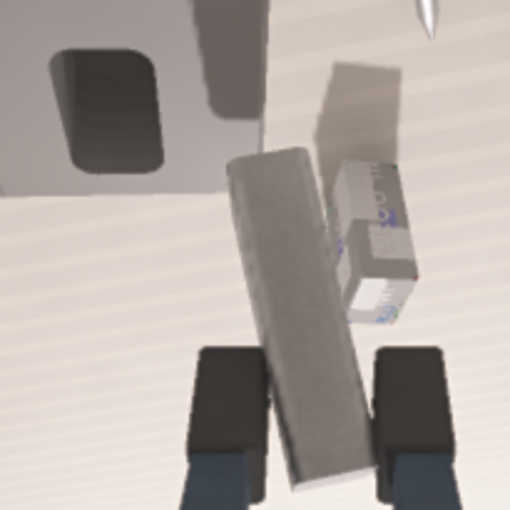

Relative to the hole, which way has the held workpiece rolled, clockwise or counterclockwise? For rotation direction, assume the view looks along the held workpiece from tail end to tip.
Counterclockwise
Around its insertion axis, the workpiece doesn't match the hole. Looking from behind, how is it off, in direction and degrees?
Counter-clockwise by 4°
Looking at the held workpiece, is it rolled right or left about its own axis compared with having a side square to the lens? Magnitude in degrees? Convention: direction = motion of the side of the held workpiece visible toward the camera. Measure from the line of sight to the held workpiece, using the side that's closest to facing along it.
5 degrees right
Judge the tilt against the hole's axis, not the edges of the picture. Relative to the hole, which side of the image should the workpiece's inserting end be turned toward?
Right
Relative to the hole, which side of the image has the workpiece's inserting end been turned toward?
Left
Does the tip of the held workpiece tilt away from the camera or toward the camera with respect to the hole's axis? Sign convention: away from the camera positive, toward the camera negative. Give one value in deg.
-17
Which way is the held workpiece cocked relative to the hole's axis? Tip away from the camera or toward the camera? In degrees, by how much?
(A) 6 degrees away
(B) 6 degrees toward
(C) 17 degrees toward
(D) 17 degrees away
C
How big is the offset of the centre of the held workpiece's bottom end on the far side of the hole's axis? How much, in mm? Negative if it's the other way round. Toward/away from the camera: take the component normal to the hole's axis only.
0
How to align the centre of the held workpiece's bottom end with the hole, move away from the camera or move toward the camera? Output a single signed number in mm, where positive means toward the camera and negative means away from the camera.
0
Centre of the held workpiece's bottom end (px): [267, 185]
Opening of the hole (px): [110, 117]
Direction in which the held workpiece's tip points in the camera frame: [-0.22, -0.96, 0.15]
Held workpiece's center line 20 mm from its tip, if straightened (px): [279, 303]
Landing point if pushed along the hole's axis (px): [261, 119]
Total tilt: 19 degrees
